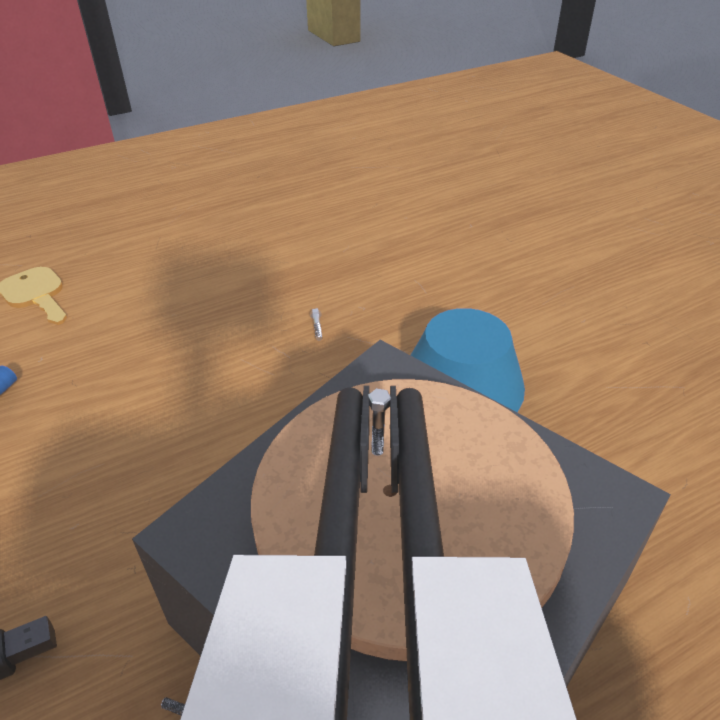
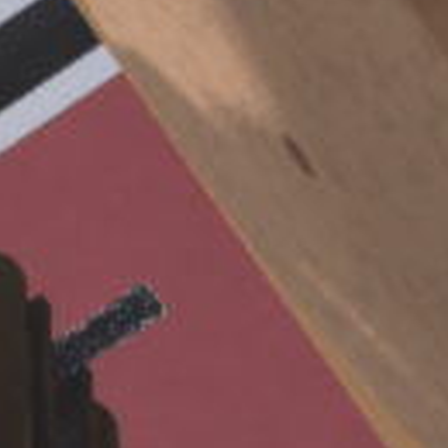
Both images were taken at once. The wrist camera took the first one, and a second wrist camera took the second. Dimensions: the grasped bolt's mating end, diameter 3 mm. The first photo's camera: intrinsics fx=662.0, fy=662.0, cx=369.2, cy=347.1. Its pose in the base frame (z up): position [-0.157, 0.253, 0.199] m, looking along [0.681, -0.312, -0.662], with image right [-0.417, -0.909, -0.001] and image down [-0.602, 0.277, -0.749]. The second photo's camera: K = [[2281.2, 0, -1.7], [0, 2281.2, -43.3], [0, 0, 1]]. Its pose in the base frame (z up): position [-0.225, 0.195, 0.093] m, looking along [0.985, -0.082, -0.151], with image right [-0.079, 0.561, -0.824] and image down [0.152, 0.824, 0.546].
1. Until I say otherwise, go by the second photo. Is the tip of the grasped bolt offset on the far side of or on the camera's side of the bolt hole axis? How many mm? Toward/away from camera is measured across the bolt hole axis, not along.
3.0 mm to the far side
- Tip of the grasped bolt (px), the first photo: (377, 451)
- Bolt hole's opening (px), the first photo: (390, 490)
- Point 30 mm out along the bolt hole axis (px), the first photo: (392, 410)
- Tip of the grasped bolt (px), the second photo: (154, 296)
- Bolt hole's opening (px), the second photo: (299, 157)
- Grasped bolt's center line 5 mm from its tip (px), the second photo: (96, 335)
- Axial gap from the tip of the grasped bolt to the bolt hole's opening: 13.7 mm
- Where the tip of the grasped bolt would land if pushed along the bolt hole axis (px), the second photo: (310, 187)
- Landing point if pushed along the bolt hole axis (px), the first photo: (377, 485)
